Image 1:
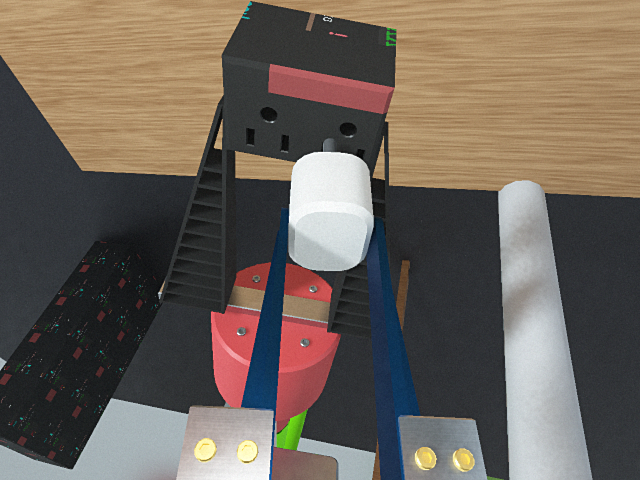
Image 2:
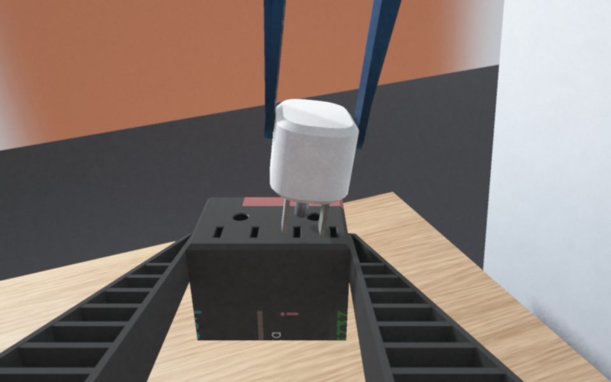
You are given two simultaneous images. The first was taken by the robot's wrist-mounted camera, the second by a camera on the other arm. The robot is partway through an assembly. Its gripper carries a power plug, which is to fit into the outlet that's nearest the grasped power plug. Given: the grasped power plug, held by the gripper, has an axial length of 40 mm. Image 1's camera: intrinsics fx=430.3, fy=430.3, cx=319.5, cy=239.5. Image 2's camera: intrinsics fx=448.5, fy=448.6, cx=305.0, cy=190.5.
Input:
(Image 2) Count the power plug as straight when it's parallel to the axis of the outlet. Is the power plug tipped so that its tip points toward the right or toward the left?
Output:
Its tip points toward the left.

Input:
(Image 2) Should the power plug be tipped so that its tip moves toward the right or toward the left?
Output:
Its tip should move toward the right.

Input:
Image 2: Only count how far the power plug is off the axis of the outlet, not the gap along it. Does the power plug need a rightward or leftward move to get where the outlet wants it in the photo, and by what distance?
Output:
Rightward, 5 mm

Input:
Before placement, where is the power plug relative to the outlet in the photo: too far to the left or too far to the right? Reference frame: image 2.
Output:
It's too far to the left.

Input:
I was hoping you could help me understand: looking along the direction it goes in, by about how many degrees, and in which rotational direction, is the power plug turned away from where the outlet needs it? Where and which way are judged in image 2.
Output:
3.9° counterclockwise

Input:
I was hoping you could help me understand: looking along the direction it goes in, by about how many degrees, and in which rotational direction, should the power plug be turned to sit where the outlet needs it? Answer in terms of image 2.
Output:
3.9° clockwise

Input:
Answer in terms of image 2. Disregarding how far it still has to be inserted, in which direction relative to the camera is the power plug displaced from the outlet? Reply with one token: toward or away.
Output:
toward

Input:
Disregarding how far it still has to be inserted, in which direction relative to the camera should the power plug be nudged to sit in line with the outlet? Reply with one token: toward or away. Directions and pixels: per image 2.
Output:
away

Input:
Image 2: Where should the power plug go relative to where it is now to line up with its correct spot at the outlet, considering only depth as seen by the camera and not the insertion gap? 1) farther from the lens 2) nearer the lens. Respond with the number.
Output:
1
